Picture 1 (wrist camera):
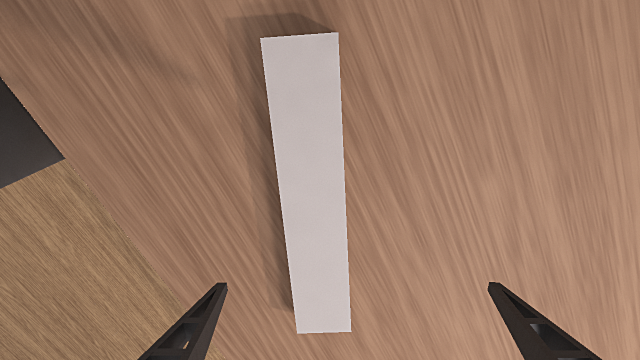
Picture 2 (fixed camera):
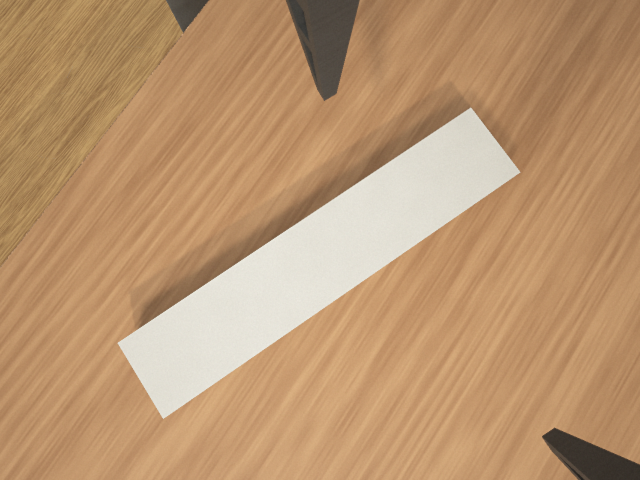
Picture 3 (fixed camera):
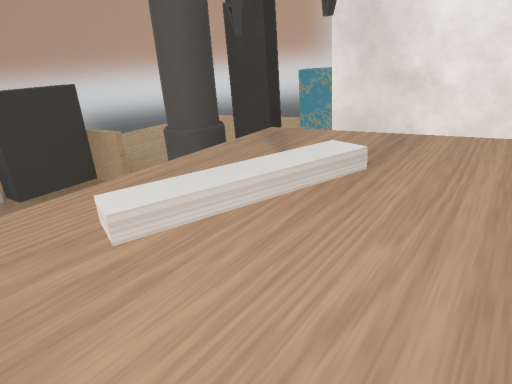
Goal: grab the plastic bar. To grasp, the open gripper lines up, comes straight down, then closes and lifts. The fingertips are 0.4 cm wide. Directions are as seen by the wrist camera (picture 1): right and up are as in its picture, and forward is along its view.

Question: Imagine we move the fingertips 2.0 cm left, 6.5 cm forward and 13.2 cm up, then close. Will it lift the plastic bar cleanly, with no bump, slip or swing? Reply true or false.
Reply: false

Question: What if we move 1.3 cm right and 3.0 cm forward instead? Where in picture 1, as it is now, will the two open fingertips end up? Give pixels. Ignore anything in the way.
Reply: (269, 267) and (484, 266)

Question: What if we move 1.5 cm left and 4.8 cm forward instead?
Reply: (223, 258) and (416, 258)
